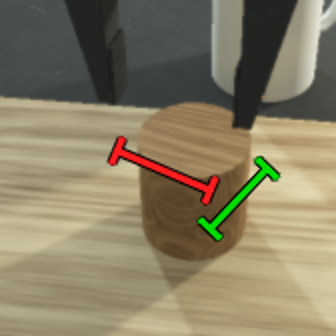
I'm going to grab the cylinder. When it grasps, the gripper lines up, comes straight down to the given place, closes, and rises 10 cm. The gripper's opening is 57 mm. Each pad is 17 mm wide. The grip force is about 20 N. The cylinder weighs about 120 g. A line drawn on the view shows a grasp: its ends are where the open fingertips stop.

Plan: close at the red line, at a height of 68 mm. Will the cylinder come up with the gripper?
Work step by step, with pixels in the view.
Open fingertips: [117, 150] and [210, 190]
Way in: clear.
Between the pads: nothing. They close 3 mm short of it.
Answer: No
